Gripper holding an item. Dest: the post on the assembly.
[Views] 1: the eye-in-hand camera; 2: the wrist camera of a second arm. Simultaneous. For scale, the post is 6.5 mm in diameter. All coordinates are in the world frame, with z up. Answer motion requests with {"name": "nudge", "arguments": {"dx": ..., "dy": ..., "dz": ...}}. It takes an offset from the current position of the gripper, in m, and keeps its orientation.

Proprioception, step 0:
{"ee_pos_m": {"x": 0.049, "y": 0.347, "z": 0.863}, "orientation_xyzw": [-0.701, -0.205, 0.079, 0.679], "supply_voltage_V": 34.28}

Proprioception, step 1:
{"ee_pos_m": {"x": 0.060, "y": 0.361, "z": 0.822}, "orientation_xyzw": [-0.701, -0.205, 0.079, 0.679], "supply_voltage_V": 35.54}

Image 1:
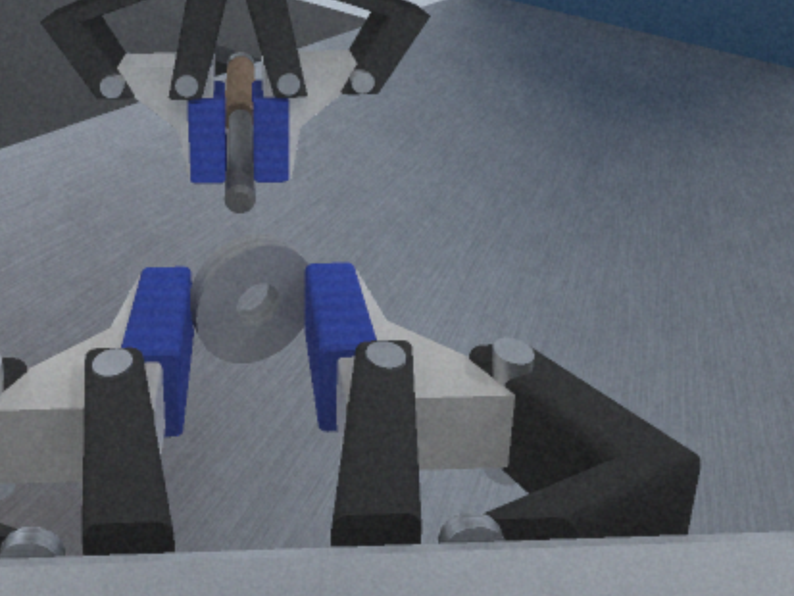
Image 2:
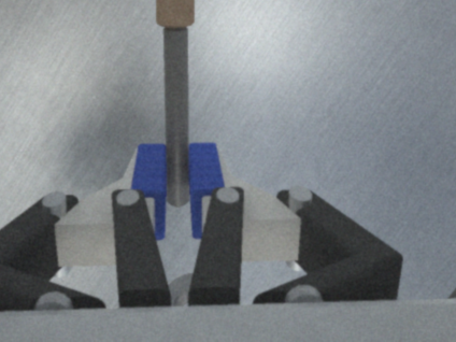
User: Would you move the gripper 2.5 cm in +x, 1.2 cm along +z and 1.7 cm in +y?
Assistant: {"name": "nudge", "arguments": {"dx": 0.025, "dy": 0.017, "dz": 0.012}}
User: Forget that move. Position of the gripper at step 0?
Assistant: {"x": 0.049, "y": 0.347, "z": 0.863}
